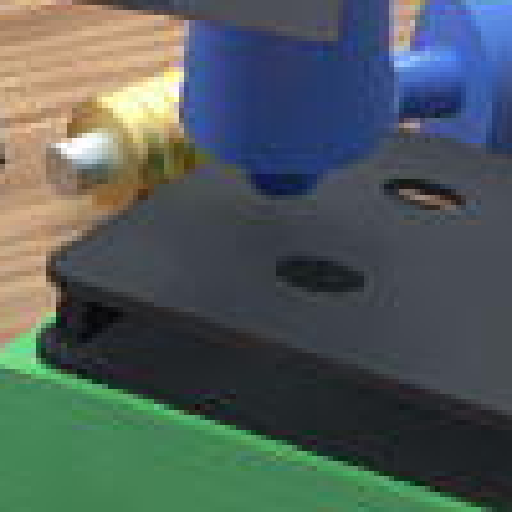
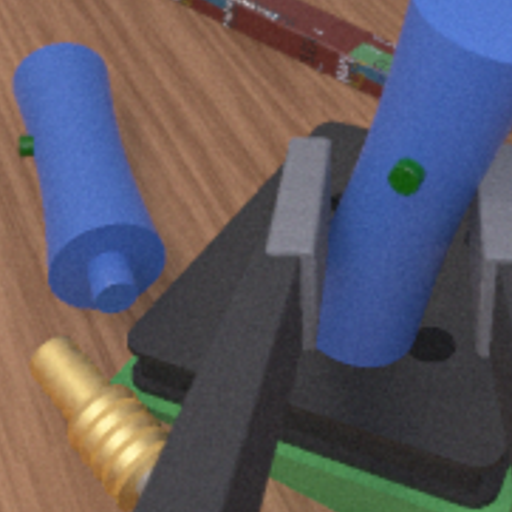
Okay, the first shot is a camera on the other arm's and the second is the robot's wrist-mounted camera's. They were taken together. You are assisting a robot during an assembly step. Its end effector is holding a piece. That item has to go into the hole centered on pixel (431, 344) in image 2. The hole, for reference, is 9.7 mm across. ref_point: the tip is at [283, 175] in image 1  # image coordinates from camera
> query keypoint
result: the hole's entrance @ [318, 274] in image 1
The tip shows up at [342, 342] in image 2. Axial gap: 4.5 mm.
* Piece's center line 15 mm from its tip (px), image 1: [288, 61]
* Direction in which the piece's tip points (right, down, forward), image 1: [-0.03, 0.78, 0.63]
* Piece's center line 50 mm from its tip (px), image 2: [432, 141]
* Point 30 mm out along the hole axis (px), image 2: [437, 215]
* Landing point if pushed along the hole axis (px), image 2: [342, 360]
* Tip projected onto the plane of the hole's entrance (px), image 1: [276, 213]
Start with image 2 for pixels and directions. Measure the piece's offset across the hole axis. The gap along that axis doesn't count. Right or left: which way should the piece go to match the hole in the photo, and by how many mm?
Right, 17 mm
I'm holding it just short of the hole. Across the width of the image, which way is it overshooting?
To the left.
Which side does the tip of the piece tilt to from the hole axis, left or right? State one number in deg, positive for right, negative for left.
-17
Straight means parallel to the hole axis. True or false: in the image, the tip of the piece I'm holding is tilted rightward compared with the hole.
False
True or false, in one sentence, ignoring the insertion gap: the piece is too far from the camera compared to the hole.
False, it is not too far from the camera.
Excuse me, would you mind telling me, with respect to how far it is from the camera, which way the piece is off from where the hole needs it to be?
Too near the camera
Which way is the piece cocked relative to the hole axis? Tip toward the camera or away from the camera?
Away
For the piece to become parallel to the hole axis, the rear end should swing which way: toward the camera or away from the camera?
Away
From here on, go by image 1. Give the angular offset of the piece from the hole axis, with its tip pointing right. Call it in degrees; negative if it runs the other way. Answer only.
6
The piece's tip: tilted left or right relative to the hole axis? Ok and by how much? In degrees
Right, 6°
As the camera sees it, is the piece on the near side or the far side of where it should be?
the far side
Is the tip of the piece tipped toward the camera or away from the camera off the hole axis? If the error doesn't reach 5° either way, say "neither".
Away
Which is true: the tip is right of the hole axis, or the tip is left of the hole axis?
Left
